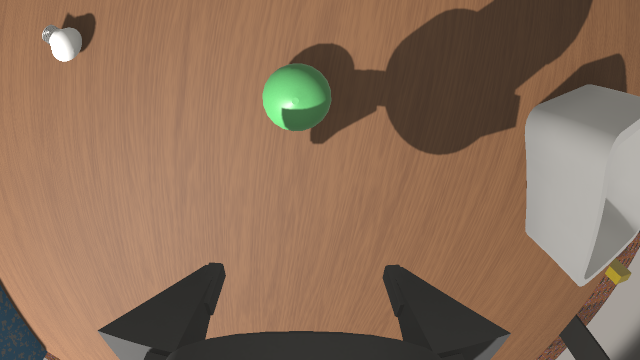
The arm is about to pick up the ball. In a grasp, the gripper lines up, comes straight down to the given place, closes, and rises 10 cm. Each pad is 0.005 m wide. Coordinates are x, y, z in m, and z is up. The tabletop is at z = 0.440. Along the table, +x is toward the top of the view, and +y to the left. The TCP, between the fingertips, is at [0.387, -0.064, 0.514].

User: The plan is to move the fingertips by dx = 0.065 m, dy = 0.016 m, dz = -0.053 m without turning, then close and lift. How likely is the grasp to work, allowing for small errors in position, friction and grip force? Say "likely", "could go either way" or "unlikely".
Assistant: likely

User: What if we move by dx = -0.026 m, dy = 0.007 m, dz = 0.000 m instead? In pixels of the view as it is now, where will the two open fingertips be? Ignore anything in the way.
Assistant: [222, 307] and [362, 310]

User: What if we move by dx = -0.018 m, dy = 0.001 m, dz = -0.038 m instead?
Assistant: [243, 249] and [362, 251]
